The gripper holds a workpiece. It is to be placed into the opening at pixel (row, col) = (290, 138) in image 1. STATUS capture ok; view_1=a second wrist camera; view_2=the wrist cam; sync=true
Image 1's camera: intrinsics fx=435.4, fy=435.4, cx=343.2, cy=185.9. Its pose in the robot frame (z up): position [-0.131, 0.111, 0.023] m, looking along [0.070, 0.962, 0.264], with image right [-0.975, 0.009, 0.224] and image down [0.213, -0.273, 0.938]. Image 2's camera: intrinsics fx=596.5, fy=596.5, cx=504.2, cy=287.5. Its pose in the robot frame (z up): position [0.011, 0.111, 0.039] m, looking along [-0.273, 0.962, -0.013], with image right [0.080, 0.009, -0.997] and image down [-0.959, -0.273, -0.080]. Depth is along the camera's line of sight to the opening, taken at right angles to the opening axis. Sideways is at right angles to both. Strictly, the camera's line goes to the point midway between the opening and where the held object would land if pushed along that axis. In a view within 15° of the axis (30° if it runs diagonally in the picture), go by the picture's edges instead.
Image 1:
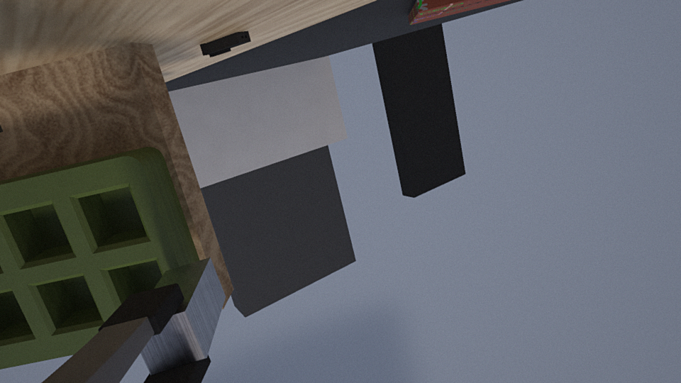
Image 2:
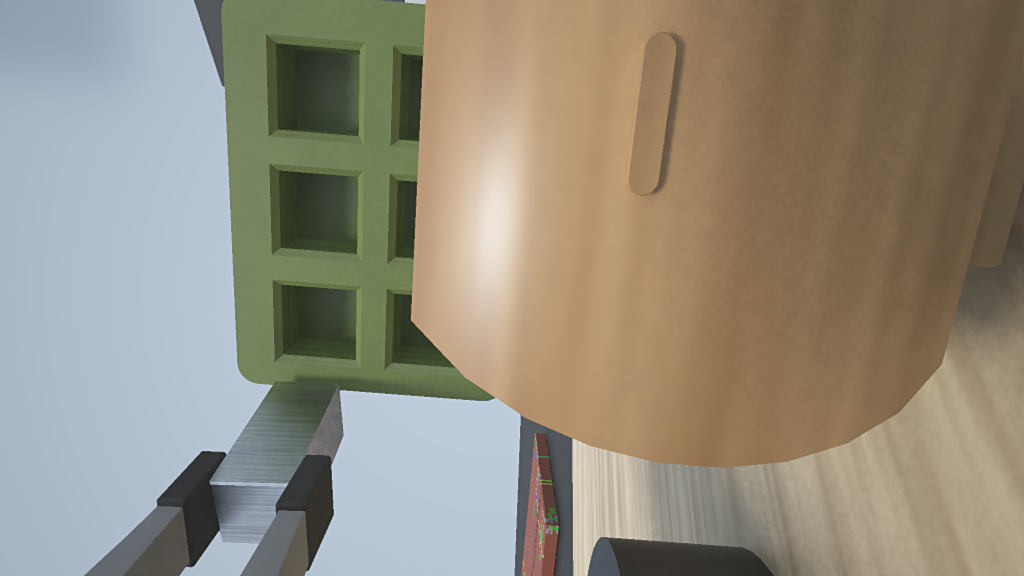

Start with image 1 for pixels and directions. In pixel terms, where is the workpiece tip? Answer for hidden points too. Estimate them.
(196, 283)
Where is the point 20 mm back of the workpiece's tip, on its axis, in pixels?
(182, 312)
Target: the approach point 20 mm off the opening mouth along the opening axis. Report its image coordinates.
(109, 322)
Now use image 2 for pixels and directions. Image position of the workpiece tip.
(310, 407)
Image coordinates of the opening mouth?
(317, 325)
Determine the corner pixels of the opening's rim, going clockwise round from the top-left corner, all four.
(279, 286), (355, 292), (354, 362), (280, 356)
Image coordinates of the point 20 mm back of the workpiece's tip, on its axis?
(283, 460)
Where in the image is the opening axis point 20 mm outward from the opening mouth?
(288, 356)
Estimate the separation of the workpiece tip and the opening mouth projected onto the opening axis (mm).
1.7
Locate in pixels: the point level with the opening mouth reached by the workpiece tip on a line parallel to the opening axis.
(312, 404)
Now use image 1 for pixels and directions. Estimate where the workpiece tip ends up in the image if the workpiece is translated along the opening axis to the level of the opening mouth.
(198, 281)
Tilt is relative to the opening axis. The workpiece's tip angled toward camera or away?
away
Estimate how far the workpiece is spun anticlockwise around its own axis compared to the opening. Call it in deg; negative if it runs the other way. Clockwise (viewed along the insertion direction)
3
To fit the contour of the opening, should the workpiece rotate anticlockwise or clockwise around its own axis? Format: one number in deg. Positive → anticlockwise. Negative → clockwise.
-3
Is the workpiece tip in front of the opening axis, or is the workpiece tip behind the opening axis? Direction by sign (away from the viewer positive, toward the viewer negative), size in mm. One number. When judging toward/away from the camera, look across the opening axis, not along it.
-16.5
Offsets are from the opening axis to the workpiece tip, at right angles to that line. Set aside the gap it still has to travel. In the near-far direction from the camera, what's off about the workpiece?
It's too near the camera.
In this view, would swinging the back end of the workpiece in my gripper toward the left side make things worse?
No
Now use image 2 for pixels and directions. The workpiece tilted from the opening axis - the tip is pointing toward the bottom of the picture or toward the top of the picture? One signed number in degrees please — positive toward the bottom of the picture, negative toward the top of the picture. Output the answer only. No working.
-8
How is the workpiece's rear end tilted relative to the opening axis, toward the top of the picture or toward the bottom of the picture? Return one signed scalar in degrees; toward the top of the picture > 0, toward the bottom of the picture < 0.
-8
